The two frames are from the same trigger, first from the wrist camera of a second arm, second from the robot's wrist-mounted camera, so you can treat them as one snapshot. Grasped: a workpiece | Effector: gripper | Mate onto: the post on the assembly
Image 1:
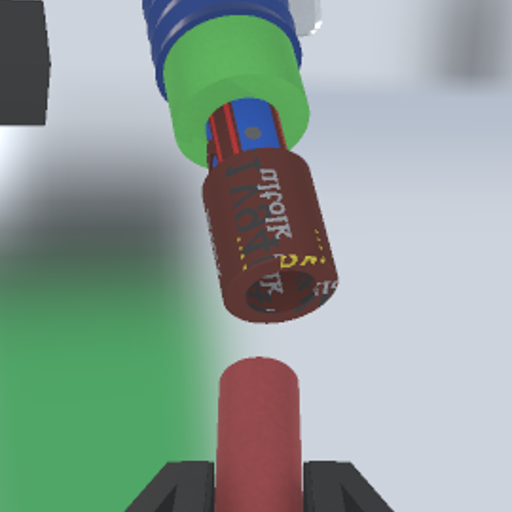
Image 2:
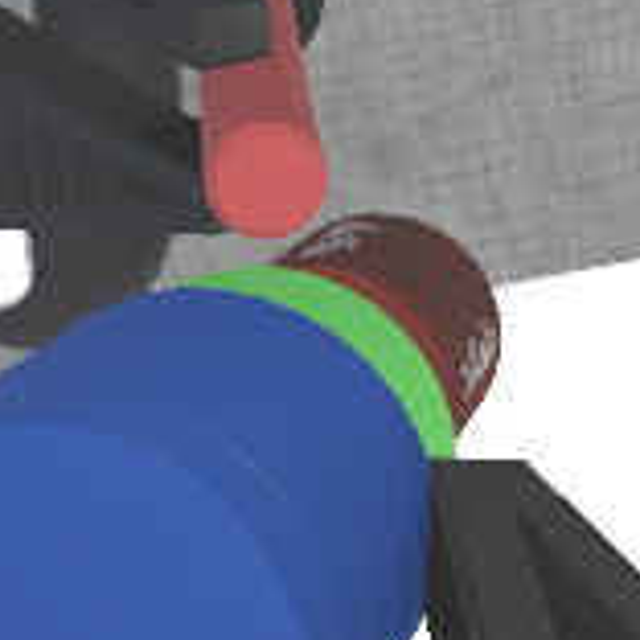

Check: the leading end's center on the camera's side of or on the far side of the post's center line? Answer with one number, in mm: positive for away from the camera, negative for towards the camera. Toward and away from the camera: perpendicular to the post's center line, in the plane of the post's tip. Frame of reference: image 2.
4.1
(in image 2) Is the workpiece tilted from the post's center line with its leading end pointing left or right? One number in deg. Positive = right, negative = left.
15
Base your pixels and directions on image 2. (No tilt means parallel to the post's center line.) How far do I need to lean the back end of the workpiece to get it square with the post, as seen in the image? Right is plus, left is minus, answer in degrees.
15°
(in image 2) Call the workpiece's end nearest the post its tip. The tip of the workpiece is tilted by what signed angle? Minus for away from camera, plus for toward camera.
-12°
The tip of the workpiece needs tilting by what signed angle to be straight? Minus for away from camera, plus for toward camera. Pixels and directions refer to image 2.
+12°
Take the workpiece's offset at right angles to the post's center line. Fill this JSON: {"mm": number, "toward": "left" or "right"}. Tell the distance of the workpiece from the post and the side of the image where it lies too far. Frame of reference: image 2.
{"mm": 6.7, "toward": "right"}
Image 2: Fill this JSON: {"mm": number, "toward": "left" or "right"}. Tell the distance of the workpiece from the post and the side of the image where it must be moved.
{"mm": 6.7, "toward": "left"}
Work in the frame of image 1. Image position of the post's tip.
x=259, y=380
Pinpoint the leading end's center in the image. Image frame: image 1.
x=281, y=292
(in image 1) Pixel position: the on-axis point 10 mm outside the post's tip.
x=259, y=329
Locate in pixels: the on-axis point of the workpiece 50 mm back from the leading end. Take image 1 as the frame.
x=226, y=55
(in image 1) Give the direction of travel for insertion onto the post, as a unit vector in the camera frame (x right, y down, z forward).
[0.00, 0.73, -0.69]
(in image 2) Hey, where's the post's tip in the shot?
x=266, y=184
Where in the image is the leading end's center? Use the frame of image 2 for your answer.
x=381, y=332
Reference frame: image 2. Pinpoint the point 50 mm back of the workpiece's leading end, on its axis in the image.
x=192, y=534
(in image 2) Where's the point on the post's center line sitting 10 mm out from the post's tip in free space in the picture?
x=271, y=224
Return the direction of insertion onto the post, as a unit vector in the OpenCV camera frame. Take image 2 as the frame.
[0.02, -0.38, 0.92]
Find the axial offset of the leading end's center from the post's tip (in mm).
26.1 mm
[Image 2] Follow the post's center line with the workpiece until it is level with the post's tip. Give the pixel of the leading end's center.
x=353, y=215
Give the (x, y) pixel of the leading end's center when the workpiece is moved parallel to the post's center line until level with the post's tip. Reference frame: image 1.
x=284, y=417
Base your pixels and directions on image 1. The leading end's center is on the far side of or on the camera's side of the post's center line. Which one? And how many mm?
far side, 7.1 mm
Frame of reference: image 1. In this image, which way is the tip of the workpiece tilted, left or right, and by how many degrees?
Right, 10 degrees
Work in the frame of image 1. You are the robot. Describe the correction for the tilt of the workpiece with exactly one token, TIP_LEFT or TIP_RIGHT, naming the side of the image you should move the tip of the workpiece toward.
TIP_LEFT
